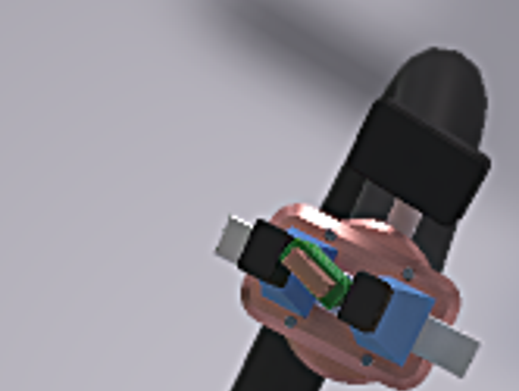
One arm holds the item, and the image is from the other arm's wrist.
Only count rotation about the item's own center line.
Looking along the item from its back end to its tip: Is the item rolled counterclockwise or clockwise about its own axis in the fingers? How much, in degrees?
Counterclockwise, 19 degrees
